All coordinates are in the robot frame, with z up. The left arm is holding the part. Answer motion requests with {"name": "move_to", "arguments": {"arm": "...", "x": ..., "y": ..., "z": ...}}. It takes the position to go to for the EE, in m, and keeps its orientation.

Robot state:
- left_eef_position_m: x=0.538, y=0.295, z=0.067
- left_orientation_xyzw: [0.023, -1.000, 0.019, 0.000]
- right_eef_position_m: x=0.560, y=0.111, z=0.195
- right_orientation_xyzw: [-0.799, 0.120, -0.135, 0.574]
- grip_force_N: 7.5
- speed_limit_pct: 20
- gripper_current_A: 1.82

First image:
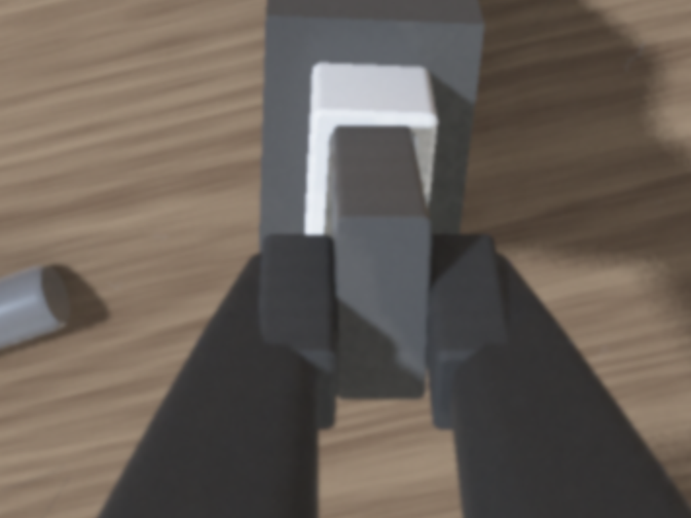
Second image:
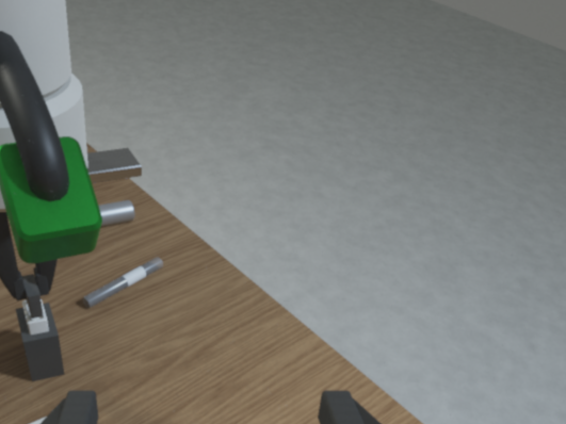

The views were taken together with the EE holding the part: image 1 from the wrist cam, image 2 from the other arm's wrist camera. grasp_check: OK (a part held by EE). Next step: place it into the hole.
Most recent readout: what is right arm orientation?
[-0.799, 0.120, -0.135, 0.574]
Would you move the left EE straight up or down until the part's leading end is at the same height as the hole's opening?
{"name": "move_to", "arguments": {"arm": "left", "x": 0.538, "y": 0.295, "z": 0.062}}
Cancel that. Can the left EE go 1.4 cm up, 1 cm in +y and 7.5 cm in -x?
{"name": "move_to", "arguments": {"arm": "left", "x": 0.463, "y": 0.305, "z": 0.081}}
